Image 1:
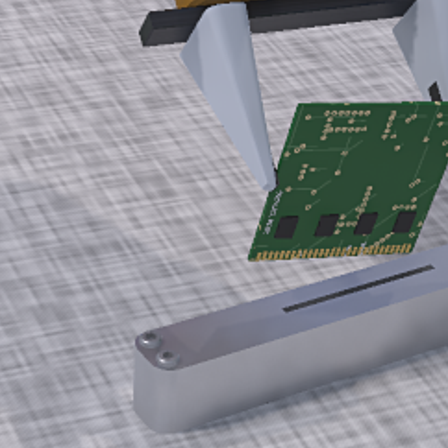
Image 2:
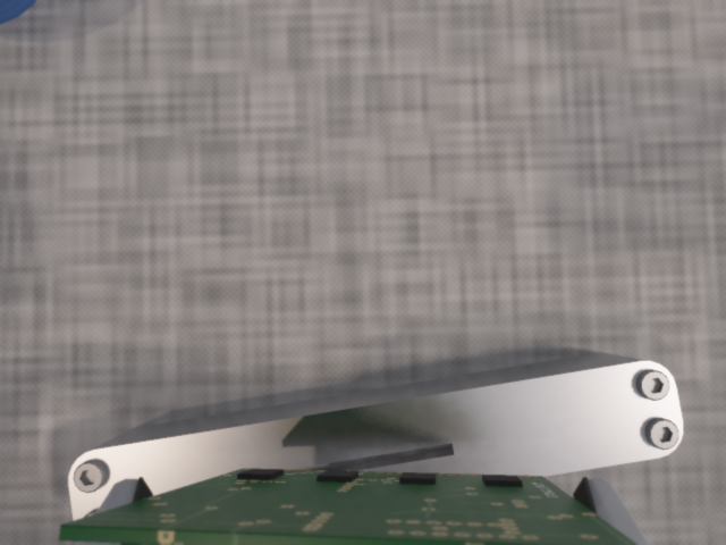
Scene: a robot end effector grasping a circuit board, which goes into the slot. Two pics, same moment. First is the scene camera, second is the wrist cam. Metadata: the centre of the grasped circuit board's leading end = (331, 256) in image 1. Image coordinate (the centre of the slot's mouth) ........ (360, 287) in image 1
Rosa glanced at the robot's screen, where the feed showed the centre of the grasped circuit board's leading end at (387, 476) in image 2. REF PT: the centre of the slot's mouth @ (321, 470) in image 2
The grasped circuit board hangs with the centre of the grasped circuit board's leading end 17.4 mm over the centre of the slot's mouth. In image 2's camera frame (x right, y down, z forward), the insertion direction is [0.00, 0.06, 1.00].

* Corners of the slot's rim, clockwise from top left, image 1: (281, 308), (430, 264), (435, 268), (286, 312)
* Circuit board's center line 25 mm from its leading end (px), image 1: (353, 195)
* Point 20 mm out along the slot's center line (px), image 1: (366, 237)
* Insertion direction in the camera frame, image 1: [-0.06, 0.82, 0.56]
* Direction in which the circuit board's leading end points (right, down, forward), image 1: [-0.24, 0.74, 0.63]
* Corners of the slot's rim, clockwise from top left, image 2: (189, 485), (452, 443), (454, 454), (190, 497)
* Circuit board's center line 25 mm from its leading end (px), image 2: (373, 494)
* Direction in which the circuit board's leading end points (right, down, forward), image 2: [0.13, 0.21, 0.97]
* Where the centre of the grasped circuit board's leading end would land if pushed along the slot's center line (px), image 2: (384, 454)
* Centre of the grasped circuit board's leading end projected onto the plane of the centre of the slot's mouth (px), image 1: (326, 300)
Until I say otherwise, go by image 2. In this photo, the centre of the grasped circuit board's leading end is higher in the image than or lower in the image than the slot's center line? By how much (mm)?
4 mm higher
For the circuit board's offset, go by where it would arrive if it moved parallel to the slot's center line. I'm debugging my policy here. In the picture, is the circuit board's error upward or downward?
Upward
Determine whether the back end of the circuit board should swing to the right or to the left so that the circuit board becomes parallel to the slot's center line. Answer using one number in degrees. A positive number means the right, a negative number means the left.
8
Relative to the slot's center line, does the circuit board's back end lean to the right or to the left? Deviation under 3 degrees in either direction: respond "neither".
Left
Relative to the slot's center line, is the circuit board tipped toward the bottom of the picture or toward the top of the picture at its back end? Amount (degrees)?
9 degrees up
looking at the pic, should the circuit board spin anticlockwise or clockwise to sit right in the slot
anticlockwise
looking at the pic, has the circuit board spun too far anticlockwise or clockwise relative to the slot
clockwise
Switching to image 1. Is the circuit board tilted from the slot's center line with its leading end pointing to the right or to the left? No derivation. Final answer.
Left
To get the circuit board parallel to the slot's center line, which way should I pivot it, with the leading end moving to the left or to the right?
Right
